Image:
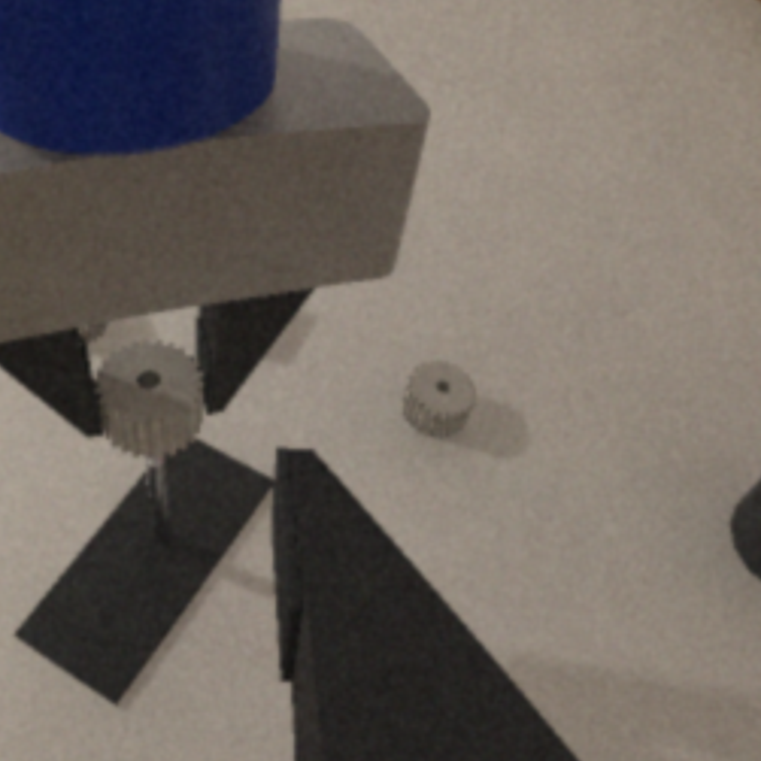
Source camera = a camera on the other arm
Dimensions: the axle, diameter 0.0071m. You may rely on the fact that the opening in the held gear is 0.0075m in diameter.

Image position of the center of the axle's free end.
(154, 455)

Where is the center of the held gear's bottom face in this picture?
(151, 416)

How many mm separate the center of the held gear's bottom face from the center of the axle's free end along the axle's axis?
22 mm

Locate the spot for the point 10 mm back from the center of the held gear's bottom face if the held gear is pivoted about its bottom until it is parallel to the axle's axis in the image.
(150, 397)

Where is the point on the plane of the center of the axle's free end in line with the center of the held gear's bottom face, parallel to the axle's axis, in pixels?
(155, 455)
